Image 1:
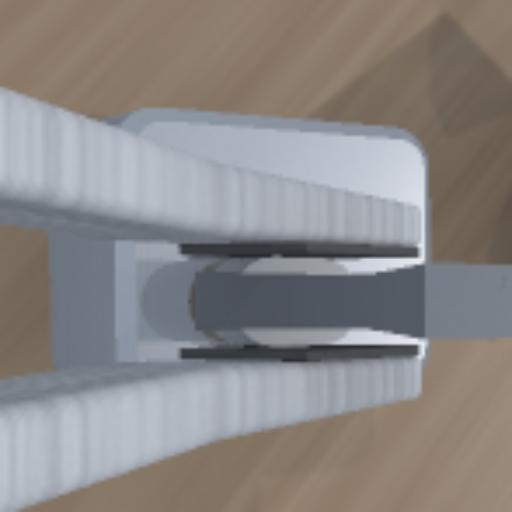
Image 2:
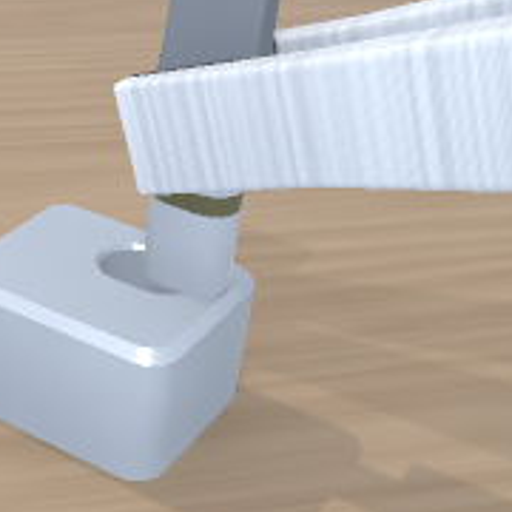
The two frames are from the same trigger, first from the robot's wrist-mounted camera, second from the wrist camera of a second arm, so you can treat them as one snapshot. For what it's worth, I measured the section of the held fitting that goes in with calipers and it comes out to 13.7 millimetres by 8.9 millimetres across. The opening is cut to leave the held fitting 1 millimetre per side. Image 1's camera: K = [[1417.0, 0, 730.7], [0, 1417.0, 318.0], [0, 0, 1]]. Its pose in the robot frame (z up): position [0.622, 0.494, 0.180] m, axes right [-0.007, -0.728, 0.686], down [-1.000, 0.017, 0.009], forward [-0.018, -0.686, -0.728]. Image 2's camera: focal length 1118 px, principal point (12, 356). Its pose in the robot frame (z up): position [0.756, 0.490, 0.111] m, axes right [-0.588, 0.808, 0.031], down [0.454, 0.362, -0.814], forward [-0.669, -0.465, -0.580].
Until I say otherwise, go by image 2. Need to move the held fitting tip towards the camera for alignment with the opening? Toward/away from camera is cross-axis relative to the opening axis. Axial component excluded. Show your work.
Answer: Image 2: tip at (184, 277), opening at (148, 268)
Image 1: tip at (200, 301), opening at (249, 293)
Let g be the gap along the axis, d the offset away from image 2's camera, and s the offset to the right in image 2
s ≈ 5.6 mm
In image 2 it looks -0.8 mm out along the axis: 0.86 g + 0.51 d - 0.01 s = -0.8
In image 1 it looks 0.8 mm across the axis (down is positive): 0.9 d + 0.43 s = 0.8
Solving: g = 0.2 mm, d = -1.8 mm
Final answer: No

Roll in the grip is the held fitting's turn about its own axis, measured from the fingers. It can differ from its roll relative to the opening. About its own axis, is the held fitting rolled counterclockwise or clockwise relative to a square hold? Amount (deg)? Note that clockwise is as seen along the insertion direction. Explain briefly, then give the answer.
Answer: Across its tip, its midline runs from (148, 263) to (222, 291)
Square in the fingers, that would run from (148, 263) to (222, 291)
So it's rolled about 0°
Final answer: 0°
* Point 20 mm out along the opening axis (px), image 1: (332, 293)
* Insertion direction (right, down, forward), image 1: [-0.69, -0.01, 0.73]
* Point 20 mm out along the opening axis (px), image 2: (162, 148)
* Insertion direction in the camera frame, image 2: [-0.03, 0.81, 0.58]
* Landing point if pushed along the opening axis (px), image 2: (184, 278)
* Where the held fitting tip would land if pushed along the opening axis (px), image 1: (199, 301)

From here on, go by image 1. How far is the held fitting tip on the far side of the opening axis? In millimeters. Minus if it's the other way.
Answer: -5.8

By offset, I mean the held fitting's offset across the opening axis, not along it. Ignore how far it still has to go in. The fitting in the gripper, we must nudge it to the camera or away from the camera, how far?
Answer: Away from the camera, 5.8 mm.
